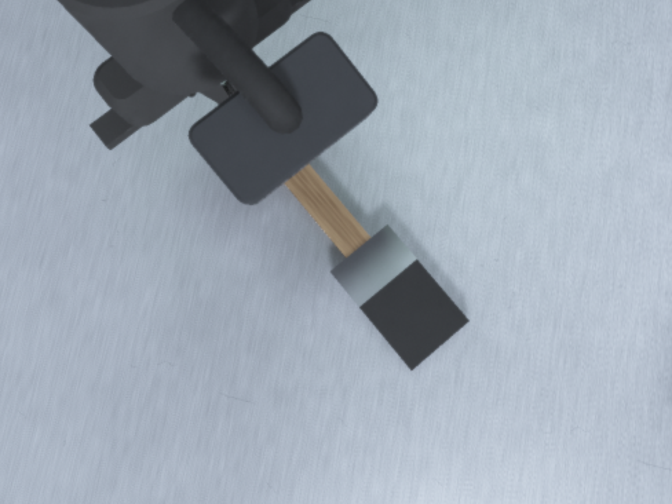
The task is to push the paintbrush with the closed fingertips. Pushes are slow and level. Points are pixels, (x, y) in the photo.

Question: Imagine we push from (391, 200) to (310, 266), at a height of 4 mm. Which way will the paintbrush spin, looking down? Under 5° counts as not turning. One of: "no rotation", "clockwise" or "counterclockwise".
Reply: counterclockwise

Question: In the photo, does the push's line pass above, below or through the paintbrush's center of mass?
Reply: Above it

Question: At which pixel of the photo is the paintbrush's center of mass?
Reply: (363, 253)

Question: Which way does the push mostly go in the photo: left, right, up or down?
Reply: left
